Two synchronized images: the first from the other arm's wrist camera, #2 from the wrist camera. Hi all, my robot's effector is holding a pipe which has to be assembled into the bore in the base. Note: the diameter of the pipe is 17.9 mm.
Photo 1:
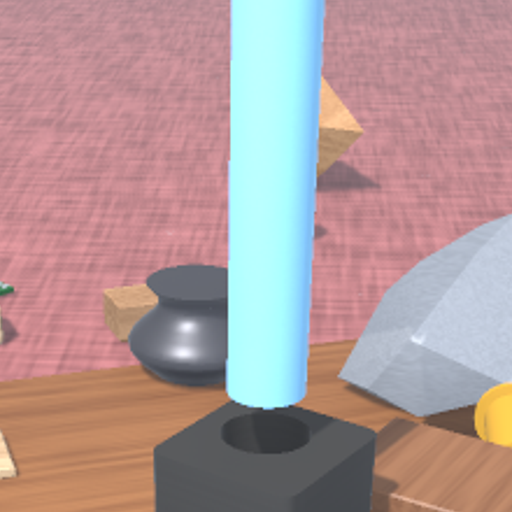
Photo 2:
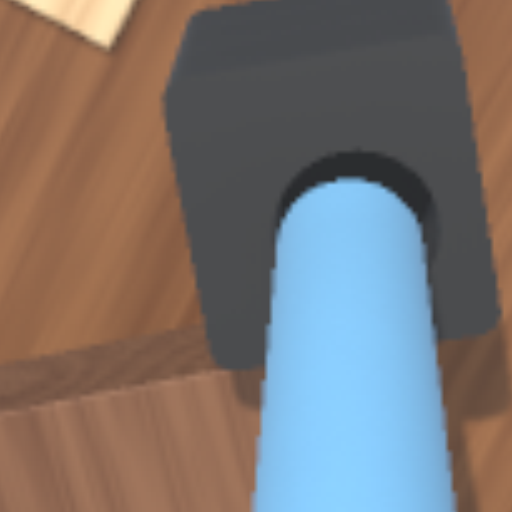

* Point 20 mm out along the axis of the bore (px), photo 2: (357, 283)
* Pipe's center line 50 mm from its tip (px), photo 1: (273, 167)
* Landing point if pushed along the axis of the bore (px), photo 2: (349, 221)
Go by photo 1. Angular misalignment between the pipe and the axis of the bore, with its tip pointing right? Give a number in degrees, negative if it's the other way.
0
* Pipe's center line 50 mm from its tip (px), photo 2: (351, 409)
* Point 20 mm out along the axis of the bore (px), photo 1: (268, 352)
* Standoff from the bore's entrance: 11.4 mm
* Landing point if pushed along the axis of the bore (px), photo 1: (265, 436)
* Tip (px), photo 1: (266, 390)
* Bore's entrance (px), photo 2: (356, 231)
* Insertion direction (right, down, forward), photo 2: [0.11, -0.31, 0.94]
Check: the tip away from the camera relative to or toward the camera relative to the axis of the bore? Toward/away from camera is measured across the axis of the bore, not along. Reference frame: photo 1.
Toward
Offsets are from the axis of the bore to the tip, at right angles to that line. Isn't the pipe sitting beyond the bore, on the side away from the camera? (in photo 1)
No
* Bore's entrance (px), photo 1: (265, 432)
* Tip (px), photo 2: (349, 250)
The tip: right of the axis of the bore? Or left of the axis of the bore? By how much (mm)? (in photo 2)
Left, 0.9 mm
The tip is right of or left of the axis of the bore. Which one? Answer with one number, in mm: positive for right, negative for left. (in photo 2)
-0.9
